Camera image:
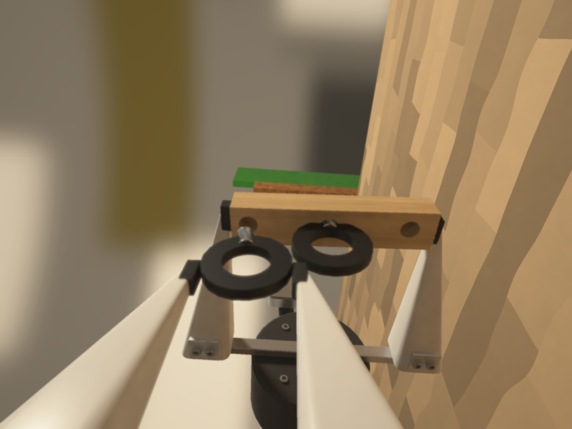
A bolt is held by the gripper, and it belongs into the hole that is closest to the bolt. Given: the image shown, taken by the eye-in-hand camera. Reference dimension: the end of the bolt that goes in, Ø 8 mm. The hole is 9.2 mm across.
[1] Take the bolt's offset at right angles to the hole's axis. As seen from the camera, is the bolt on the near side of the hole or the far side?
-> near
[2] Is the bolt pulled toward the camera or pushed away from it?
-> pulled
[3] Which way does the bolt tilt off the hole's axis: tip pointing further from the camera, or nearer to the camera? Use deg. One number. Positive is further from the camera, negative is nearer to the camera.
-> 4
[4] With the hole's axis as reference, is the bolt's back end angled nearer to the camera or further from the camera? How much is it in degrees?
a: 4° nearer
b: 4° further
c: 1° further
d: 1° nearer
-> a
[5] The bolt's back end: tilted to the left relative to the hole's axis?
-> no
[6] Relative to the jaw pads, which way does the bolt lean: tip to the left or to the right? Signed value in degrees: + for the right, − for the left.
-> -8
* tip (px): [245, 233]
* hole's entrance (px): [248, 224]
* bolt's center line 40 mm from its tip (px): [248, 295]
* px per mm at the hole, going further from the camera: 1.8
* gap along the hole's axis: 12.4 mm
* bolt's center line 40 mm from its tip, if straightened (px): [231, 298]
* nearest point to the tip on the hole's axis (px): [245, 239]
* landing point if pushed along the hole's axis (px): [248, 219]
